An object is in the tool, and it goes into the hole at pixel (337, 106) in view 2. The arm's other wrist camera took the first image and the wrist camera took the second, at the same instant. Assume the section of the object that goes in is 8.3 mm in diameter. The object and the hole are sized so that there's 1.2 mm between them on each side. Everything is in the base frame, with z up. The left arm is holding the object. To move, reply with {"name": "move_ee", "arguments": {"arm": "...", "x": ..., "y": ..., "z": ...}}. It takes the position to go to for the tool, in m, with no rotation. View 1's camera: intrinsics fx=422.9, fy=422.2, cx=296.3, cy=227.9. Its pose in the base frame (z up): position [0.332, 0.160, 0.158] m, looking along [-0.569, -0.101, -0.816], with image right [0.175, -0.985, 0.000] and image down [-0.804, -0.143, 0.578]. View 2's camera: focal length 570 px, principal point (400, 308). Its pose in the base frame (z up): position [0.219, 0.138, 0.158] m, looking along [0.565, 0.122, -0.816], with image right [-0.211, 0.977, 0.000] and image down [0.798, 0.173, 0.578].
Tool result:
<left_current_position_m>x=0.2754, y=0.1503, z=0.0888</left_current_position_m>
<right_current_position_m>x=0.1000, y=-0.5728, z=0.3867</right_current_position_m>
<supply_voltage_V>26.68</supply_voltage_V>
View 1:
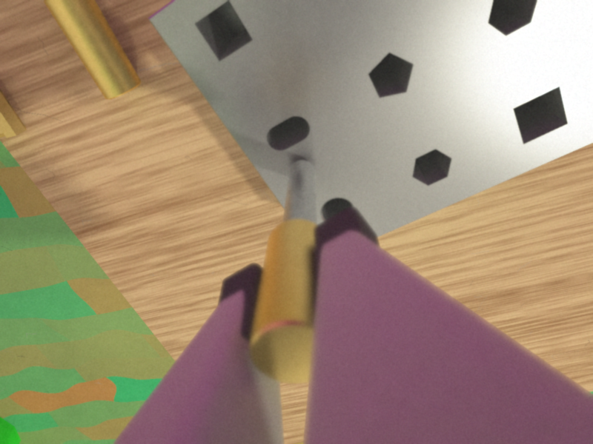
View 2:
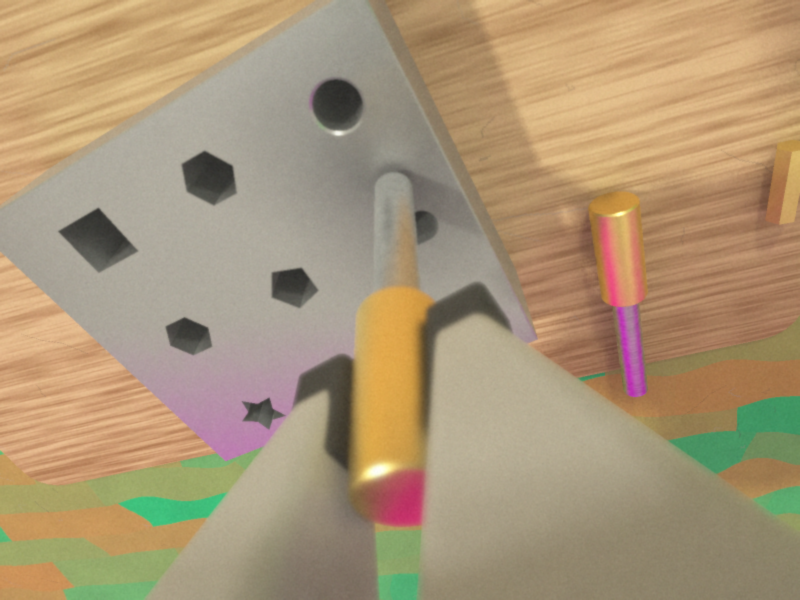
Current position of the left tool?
x=0.2754, y=0.1503, z=0.0888
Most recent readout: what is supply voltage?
26.68 V
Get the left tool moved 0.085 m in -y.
{"name": "move_ee", "arguments": {"arm": "left", "x": 0.2754, "y": 0.0653, "z": 0.0888}}
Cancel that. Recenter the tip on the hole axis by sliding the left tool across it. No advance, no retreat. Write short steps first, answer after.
Now at x=0.2754, y=0.1503, z=0.0888
Move by x=-0.0144, y=-0.0150, z=0.0000
x: 0.2754 - 0.0144 = 0.2610
y: 0.1503 - 0.0150 = 0.1353
z: 0.0888 + 0.0000 = 0.0888
Answer: {"name": "move_ee", "arguments": {"arm": "left", "x": 0.2610, "y": 0.1353, "z": 0.0888}}
